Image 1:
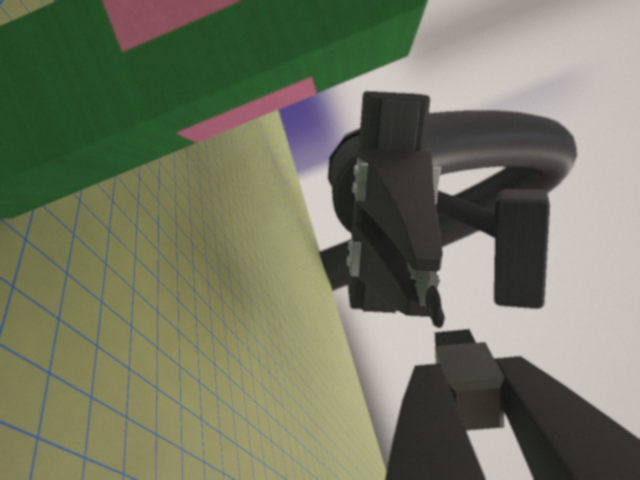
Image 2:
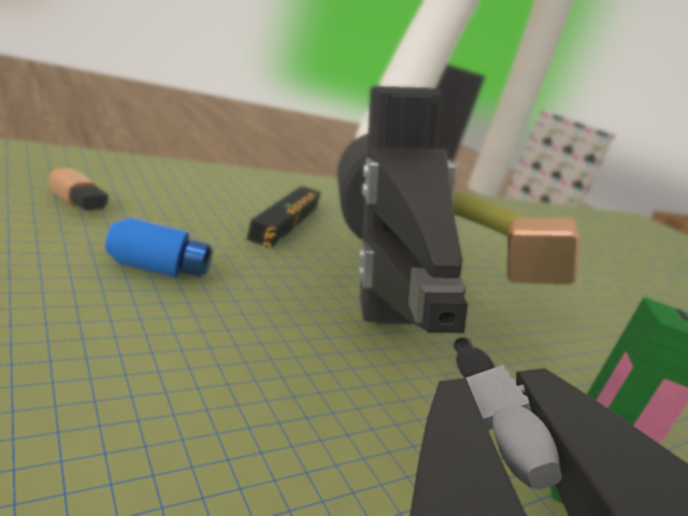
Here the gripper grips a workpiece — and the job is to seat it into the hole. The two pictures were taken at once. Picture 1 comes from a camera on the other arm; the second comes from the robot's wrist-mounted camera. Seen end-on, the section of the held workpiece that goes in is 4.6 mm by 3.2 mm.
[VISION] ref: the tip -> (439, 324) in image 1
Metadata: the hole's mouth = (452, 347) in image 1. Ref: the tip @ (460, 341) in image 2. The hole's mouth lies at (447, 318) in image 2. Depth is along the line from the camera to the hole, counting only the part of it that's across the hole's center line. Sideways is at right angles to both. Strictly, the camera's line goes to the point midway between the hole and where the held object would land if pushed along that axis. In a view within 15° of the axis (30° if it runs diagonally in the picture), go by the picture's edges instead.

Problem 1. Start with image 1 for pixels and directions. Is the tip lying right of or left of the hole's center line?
left

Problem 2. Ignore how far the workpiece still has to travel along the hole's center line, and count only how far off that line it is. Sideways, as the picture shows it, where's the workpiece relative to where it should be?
Too far left

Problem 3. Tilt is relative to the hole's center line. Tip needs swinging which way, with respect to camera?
Toward the camera.

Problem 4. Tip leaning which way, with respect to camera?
Away from the camera.

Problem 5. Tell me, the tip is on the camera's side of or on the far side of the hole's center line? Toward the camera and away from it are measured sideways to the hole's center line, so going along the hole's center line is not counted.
camera's side
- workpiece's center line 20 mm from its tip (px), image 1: (429, 289)

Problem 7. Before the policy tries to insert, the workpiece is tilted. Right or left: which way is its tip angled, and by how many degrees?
Left, 2 degrees

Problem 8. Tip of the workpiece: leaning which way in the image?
Left

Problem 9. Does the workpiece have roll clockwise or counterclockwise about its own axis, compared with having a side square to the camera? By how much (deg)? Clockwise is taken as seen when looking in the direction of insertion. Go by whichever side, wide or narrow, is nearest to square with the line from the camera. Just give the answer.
34° counterclockwise
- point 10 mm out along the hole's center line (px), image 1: (444, 327)
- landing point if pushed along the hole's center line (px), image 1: (448, 344)

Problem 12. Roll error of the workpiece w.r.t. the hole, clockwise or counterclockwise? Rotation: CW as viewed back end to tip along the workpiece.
counterclockwise
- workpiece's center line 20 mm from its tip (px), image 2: (486, 383)
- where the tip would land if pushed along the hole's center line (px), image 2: (450, 322)
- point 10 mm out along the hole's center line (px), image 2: (456, 336)

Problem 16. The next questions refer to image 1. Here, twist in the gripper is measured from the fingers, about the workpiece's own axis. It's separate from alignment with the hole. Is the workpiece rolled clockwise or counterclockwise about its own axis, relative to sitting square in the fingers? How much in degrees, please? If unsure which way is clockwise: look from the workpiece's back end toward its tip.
11° counterclockwise

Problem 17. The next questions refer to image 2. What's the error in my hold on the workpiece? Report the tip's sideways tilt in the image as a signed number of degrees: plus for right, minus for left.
-3°

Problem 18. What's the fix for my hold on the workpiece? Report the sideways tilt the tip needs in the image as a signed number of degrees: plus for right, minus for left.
3°
